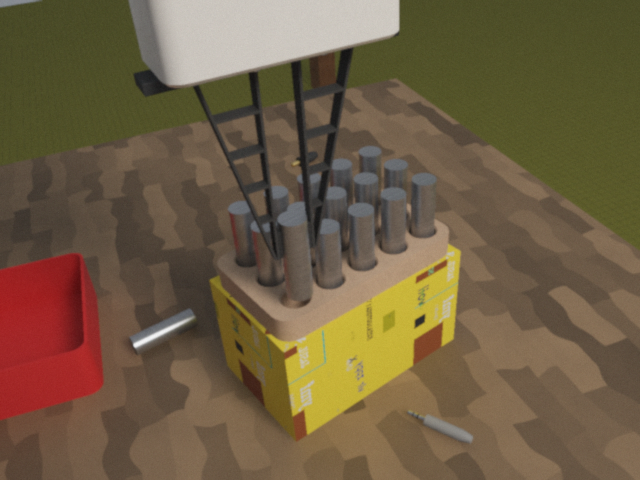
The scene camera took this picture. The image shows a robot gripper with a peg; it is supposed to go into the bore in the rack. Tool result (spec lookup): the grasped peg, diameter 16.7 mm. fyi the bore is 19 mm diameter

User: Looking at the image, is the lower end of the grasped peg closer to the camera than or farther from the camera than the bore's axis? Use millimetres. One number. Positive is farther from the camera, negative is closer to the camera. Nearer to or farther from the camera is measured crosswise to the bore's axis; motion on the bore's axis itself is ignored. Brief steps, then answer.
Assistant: Bottom at (300, 292), bore at (295, 297)
Gap along the axis ≈ 10.7 mm
Pushed straight in, it lands at (301, 305)
Its miss has a component of 8.6 px closer to the camera
Scale that way ≈ 1.03 px/mm
Offset = 8.6 / 1.03 = 8.3 mm
Answer: -8.3

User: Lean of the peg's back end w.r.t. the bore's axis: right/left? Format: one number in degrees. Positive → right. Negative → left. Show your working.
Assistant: Bottom at (300, 292)
50 mm back along its center line: (292, 225)
If it were straight, that would be at (292, 225)
The difference has a component of 0.0 px left
At about 1.75 px/mm, that's 0.0 / 1.75 = 0.0 mm
Its back end leans asin(0.0 / 50) = 0° that way
Answer: 0

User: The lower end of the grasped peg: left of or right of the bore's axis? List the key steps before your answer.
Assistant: Bottom at (300, 292), bore at (295, 297)
Gap along the axis ≈ 10.7 mm
Pushed straight in, it lands at (301, 305)
Its miss has a component of 5.2 px right
Scale that way ≈ 1.58 px/mm
Offset = 5.2 / 1.58 = 3.3 mm
Answer: Right

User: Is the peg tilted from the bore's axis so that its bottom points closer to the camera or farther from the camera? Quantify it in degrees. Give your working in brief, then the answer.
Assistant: If it were straight, the peg would be seen about 50° from end-on
It's seen about 50° from end-on
Its back end leans 50 - 50 = 0°
Answer: 0 degrees
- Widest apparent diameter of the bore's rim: 30 px
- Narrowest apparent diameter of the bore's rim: 19 px
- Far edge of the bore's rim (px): (294, 288)
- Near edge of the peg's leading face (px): (301, 301)
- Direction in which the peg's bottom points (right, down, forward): [0.07, 0.80, 0.59]
